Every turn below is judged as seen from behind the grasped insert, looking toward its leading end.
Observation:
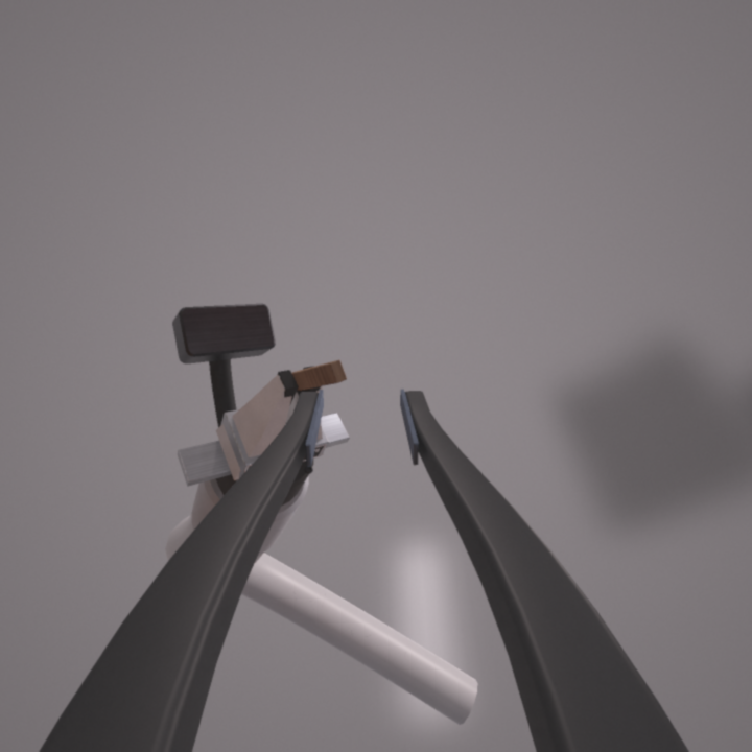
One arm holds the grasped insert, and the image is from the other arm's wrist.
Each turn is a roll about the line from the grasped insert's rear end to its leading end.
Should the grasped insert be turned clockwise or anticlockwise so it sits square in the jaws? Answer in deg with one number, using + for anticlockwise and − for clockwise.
10.9
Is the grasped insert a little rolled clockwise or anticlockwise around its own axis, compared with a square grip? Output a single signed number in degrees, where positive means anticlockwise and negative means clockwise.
-10.9
